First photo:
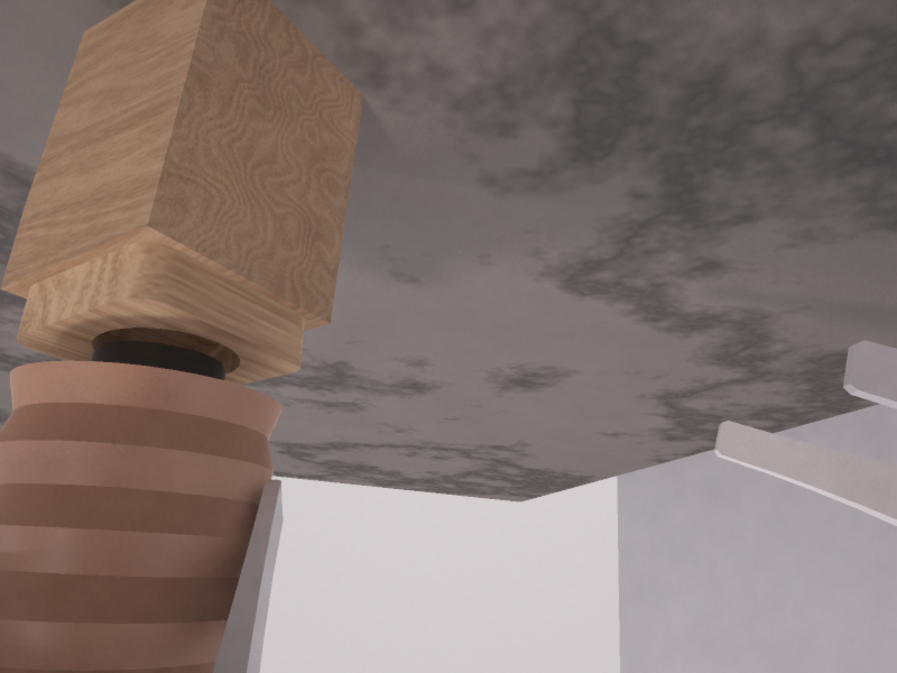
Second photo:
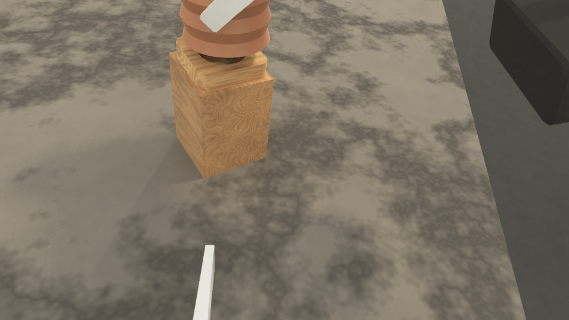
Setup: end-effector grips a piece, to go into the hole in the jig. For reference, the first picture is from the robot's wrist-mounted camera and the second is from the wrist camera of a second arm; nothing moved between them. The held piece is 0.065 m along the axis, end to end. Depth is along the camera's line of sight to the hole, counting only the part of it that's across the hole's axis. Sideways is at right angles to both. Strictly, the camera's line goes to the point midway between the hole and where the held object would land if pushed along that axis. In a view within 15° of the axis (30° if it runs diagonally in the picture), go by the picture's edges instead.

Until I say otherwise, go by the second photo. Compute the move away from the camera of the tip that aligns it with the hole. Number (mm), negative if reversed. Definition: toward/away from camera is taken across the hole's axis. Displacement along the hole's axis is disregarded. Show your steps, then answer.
The second photo: tip at [226, 48], hole at [221, 50]
The first photo: tip at [162, 359], hole at [168, 355]
Let g be the gap along the axis, d the offset away from the second photo's camera, and s the offset to the right in the second photo
s ≈ 2.8 mm
In the second photo it looks 1.5 mm out along the axis: 0.85 g + 0.53 d = 1.5
In the first photo it looks -1.0 mm across the axis (right is positive): -0.89 d - 0.46 s = -1.0
Solving: g = 2.0 mm, d = -0.3 mm
Answer: 0.3
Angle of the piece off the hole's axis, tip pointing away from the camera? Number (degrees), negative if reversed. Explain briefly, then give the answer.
If it were straight, the piece would be seen about 59° from end-on
It's seen about 62° from end-on
Its back end leans 62 - 59 = 3° farther from the camera, so its tip points closer to the camera
Answer: -3
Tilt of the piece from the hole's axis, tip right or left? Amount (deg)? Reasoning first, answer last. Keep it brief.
Tip at [226, 48]
10 mm back along its center line: [226, 31]
If it were straight, that would be at [227, 32]
The difference has a component of 1.2 px left
At about 1.83 px/mm, that's 1.2 / 1.83 = 0.7 mm
Its back end leans asin(0.7 / 10) = 4° that way, so its tip points right
Answer: 4 degrees right
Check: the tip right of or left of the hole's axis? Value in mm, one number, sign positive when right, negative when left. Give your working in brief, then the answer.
Tip at [226, 48], hole at [221, 50]
Gap along the axis ≈ 2.0 mm
Pushed straight in, it lands at [226, 51]
Its miss has a component of 4.9 px right
Scale that way ≈ 1.76 px/mm
Offset = 4.9 / 1.76 = 2.8 mm
Answer: 2.8
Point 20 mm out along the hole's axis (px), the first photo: [151, 452]
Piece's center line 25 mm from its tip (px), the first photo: [137, 487]
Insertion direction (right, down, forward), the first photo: [0.00, -0.92, 0.39]
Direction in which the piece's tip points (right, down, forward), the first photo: [0.05, -0.95, 0.32]
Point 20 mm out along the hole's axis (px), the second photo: [223, 17]
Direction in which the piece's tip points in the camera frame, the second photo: [-0.08, 0.72, 0.69]
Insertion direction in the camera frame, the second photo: [-0.15, 0.68, 0.72]
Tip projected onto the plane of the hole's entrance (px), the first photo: [164, 350]
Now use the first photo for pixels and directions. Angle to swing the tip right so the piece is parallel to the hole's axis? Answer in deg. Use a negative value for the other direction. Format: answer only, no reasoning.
-1
